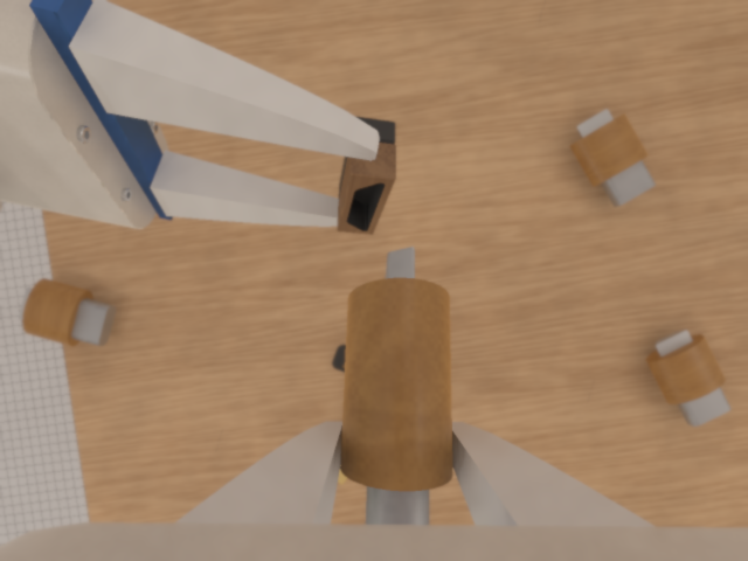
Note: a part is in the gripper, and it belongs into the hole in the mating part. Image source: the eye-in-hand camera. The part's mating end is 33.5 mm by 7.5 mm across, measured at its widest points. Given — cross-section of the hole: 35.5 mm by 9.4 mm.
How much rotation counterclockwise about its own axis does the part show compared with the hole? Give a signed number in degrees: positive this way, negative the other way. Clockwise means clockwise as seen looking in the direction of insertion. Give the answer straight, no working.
10.5

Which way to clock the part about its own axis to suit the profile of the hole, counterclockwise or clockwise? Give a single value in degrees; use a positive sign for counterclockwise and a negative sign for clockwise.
-10.5

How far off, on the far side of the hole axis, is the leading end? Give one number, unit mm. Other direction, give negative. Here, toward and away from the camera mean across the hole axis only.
-12.8

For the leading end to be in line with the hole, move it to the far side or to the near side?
far side

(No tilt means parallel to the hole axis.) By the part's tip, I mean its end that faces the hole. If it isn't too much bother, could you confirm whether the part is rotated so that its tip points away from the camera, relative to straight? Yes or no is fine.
No

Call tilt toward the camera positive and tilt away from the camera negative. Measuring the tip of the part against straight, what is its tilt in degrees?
+5.2°

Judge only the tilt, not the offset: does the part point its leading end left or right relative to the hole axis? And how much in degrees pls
right, 0.9 degrees
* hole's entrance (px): x=363, y=208
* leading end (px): x=398, y=263
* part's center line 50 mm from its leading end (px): x=395, y=435
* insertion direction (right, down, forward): [0.01, -0.94, 0.34]
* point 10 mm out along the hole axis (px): x=362, y=234
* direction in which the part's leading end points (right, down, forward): [0.03, -0.97, 0.25]
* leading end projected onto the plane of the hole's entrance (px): x=397, y=189
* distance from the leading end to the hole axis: 17.5 mm
